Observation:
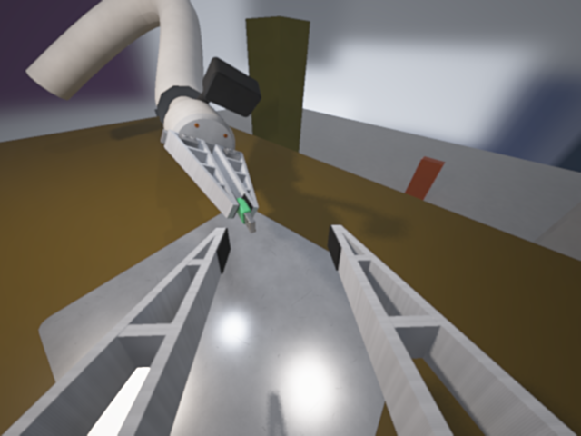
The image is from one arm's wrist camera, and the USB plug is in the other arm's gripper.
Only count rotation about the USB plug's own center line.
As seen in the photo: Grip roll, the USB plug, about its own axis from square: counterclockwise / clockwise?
Counterclockwise
